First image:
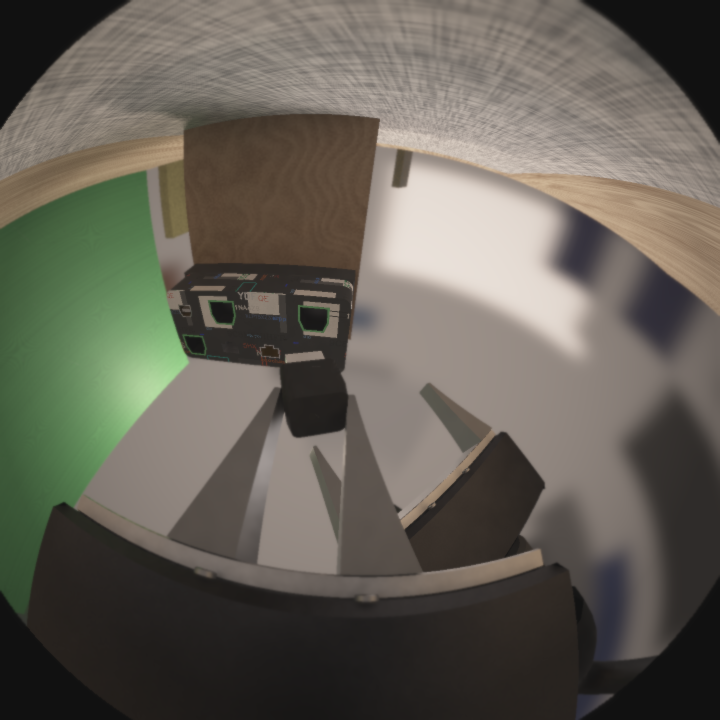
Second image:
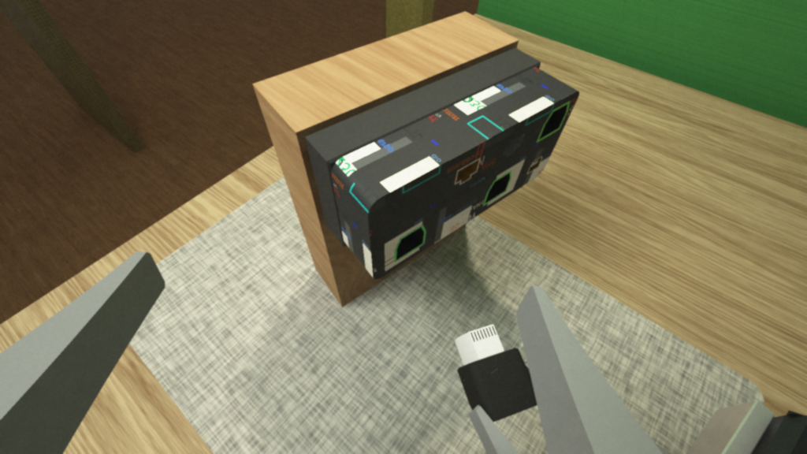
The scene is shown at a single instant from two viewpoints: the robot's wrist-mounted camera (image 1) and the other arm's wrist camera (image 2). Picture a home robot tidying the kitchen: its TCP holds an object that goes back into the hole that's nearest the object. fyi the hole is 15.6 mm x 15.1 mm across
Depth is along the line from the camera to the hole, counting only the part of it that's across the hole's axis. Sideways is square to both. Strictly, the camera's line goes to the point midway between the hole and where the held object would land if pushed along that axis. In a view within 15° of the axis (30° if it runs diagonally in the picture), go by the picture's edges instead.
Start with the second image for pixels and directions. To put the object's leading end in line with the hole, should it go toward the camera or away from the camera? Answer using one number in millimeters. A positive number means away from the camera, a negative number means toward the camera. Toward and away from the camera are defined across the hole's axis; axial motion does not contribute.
-4.6

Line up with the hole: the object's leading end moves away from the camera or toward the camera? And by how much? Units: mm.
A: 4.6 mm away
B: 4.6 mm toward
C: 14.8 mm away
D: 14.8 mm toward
B

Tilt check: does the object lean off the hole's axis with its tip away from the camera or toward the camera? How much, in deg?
Toward, 2 degrees

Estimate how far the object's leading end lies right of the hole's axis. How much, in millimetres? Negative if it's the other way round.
-4.8

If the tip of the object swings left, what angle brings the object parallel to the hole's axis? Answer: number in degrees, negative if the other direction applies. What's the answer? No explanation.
22

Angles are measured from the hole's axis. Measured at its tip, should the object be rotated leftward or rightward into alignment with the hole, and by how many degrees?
Leftward, 22°
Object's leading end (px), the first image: x=303, y=367
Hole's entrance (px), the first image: x=313, y=319
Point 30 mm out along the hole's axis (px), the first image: x=304, y=353
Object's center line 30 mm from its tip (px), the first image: x=318, y=415
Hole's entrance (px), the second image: x=410, y=242
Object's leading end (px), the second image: x=475, y=331
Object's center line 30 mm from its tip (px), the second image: x=507, y=411
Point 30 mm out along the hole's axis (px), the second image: x=455, y=291
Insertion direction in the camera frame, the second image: [-0.60, -0.65, 0.46]
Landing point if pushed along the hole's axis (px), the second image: x=405, y=252
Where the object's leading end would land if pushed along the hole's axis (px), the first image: x=318, y=310
